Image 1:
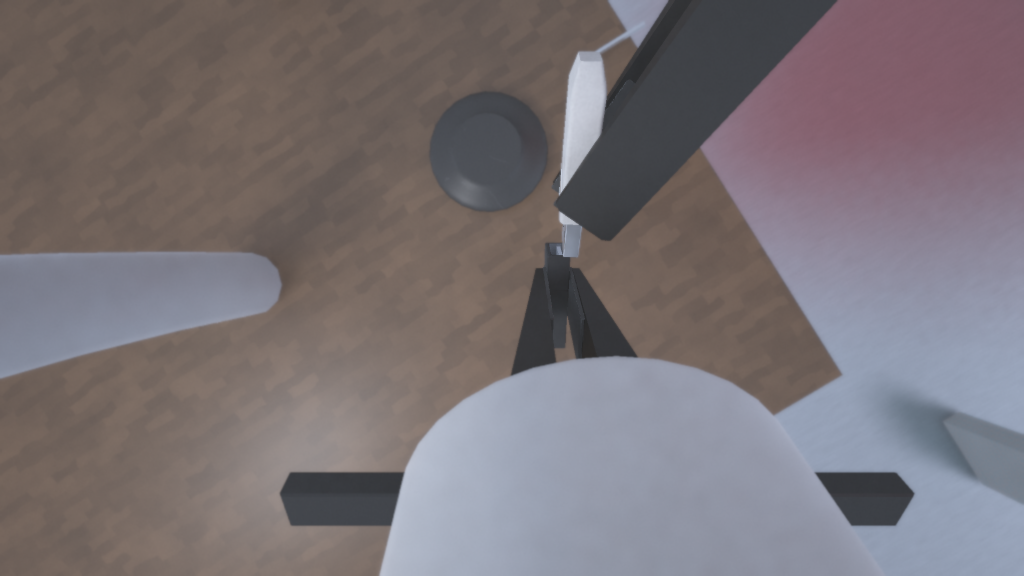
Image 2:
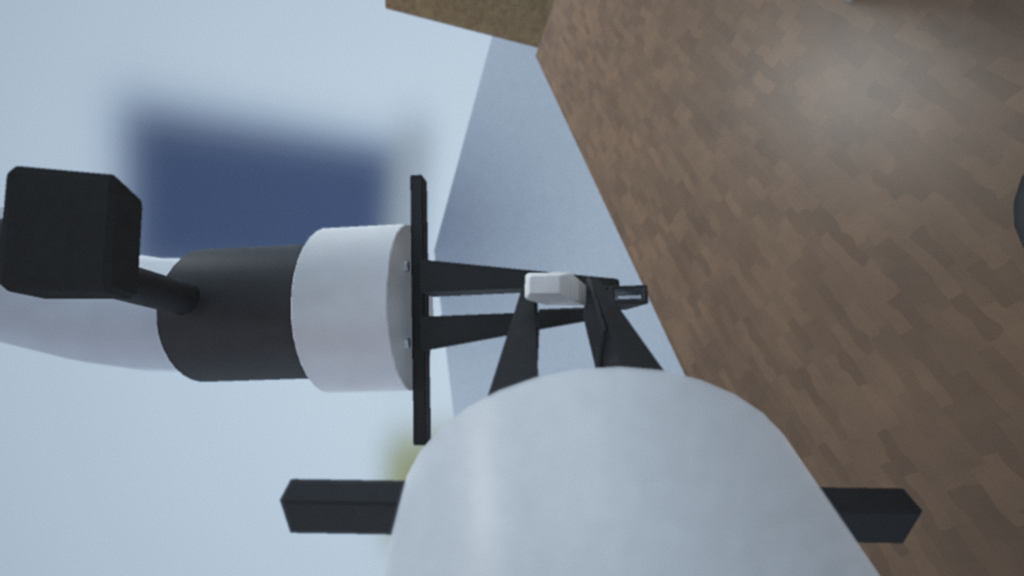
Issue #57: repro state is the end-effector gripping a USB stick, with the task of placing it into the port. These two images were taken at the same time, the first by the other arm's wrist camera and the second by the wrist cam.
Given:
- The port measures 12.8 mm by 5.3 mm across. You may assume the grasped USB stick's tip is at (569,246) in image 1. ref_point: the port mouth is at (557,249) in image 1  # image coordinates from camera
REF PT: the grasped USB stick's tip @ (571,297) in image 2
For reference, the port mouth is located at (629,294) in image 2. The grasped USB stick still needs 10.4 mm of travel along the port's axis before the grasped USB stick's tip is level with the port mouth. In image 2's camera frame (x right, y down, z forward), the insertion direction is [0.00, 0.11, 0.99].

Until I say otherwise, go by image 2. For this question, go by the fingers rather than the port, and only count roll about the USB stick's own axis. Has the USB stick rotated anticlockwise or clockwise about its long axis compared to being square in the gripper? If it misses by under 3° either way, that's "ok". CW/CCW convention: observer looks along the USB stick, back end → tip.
ok
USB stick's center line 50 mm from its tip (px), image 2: (547,285)
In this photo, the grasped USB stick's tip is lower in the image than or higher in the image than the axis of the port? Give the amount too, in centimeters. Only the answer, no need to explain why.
lower, 0.21 cm
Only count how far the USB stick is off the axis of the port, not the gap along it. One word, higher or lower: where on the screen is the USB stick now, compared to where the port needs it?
lower
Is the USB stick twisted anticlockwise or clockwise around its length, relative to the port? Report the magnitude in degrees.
clockwise, 3°
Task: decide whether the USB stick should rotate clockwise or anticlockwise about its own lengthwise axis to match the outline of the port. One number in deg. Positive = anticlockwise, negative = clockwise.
3
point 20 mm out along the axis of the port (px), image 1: (559,195)
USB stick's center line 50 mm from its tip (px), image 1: (588,73)
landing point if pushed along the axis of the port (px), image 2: (568,299)
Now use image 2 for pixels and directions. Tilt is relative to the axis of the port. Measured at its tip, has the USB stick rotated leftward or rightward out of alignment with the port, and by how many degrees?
Rightward, 15°
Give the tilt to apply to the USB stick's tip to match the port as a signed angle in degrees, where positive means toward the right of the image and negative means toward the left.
-15°
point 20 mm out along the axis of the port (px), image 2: (642,289)
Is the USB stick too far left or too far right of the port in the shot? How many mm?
Left, 26.0 mm
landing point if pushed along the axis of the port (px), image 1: (568,277)
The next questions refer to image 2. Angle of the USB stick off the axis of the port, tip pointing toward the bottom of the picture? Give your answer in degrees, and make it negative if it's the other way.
-1
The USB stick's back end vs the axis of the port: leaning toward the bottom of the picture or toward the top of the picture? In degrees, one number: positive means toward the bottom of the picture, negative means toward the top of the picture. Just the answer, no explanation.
1
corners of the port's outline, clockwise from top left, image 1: (548,243), (562,243), (566,255), (551,255)
